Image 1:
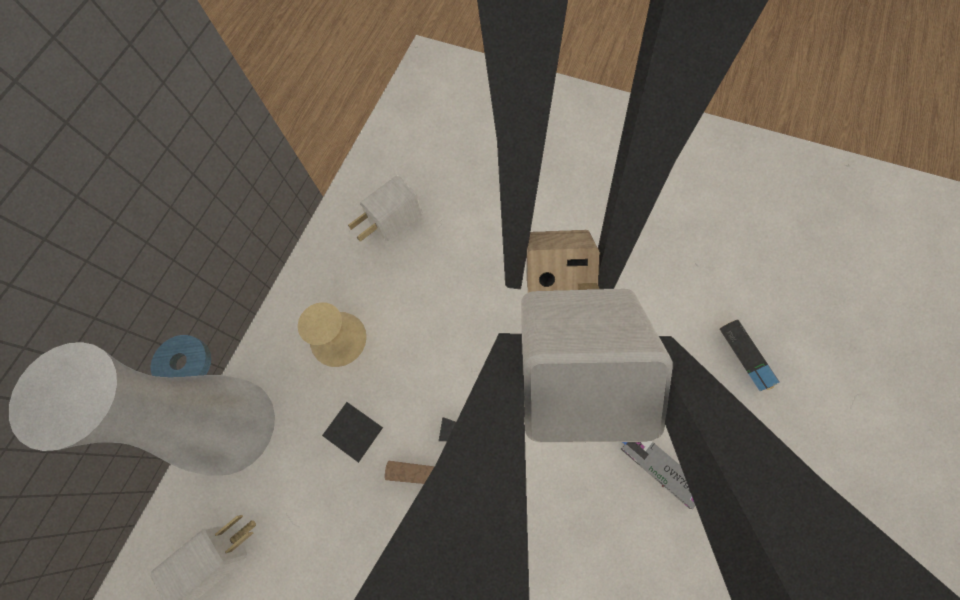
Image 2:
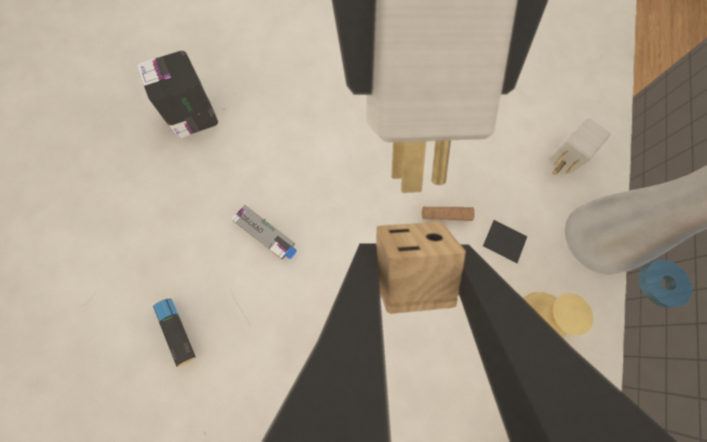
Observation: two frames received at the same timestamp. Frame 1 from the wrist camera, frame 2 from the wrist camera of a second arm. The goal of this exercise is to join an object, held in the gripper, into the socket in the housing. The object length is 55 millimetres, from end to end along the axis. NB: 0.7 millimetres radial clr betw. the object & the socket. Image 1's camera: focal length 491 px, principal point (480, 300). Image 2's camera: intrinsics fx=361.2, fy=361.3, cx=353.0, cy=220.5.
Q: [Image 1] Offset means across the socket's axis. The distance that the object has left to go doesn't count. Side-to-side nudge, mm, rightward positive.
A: -0.6 mm
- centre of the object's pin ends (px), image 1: (570, 302)
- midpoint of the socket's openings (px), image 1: (562, 279)
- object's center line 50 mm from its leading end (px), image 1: (593, 391)
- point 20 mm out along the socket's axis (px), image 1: (568, 302)
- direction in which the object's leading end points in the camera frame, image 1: [0.06, -0.43, 0.90]
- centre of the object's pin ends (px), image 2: (421, 184)
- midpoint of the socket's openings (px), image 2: (418, 238)
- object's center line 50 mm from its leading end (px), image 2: (436, 5)
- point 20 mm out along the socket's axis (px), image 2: (423, 184)
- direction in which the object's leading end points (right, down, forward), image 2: [0.00, 0.90, 0.44]
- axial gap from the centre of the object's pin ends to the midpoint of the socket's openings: 0.0202 m
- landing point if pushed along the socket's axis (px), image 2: (416, 238)
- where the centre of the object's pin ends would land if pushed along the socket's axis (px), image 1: (564, 279)
